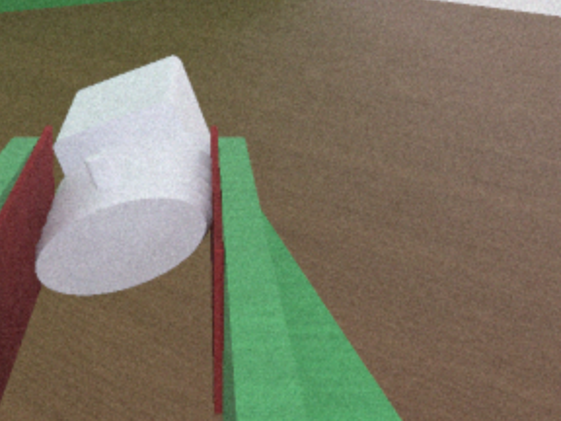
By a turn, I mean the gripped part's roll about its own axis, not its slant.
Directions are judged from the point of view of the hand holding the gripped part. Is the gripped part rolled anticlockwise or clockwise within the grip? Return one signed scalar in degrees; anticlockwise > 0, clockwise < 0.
21.1
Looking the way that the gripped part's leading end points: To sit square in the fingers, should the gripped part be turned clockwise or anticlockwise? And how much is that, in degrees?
21.1° clockwise
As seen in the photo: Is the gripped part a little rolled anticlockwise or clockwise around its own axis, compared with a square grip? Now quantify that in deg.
21.1° anticlockwise
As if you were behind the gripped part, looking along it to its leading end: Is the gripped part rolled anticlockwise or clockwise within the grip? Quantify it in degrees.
21.1° anticlockwise
